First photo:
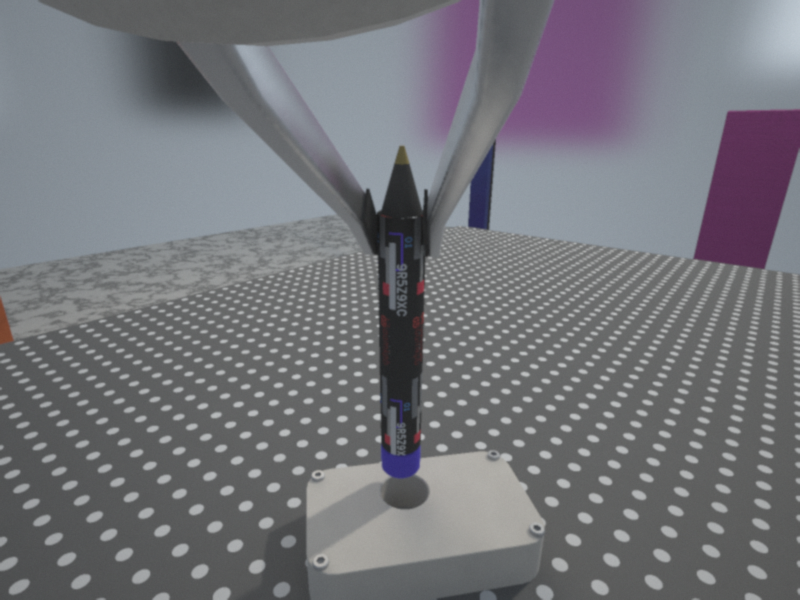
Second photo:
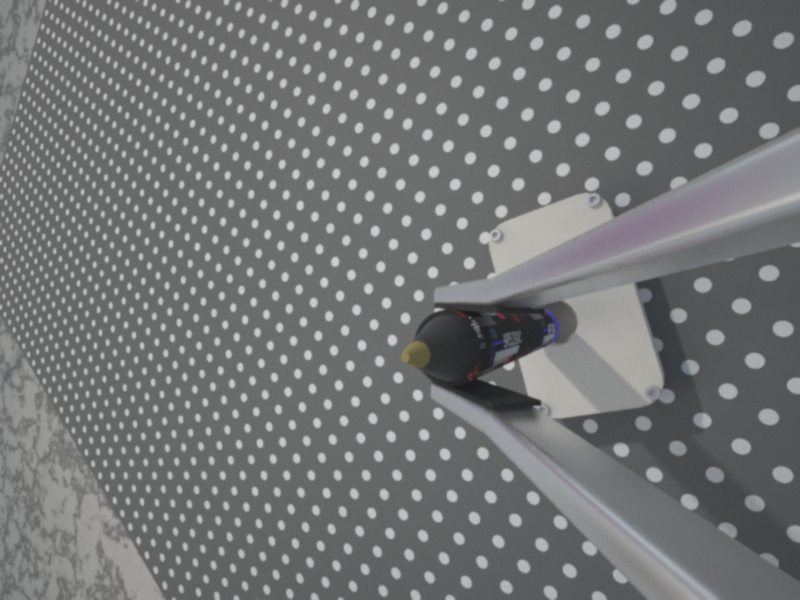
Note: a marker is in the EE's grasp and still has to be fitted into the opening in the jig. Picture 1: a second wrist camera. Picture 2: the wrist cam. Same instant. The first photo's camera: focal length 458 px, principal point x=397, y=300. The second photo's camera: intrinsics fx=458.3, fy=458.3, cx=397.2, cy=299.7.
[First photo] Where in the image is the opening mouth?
x=404, y=490
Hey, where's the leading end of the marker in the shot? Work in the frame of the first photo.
x=400, y=465
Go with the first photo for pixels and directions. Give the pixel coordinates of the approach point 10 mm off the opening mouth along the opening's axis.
x=404, y=472
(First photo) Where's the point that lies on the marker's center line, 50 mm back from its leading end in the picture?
x=401, y=373
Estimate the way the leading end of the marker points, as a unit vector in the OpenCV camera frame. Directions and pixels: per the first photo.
[0.00, 0.92, 0.40]
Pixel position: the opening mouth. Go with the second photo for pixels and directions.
x=552, y=322
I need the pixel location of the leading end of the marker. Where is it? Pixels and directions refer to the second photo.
x=539, y=327
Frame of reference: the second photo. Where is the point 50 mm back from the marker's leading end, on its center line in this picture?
x=514, y=333
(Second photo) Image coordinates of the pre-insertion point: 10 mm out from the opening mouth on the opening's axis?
x=547, y=323
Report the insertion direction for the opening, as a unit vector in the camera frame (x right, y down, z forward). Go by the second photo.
[0.51, 0.02, 0.86]
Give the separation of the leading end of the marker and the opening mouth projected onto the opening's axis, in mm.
11 mm
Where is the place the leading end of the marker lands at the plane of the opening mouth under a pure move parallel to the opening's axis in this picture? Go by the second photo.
x=544, y=326
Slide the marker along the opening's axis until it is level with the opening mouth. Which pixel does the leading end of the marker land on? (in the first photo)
x=400, y=484
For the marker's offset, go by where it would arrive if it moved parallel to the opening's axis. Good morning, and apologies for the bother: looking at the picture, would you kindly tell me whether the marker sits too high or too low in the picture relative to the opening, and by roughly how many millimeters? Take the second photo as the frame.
Too low, by 2 mm
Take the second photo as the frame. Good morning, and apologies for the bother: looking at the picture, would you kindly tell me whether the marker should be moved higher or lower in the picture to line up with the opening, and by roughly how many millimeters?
Higher, by 2 mm
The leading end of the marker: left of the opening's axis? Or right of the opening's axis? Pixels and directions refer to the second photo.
left
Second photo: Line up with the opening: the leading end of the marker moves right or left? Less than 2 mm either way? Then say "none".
right
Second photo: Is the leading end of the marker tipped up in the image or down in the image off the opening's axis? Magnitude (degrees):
0 deg
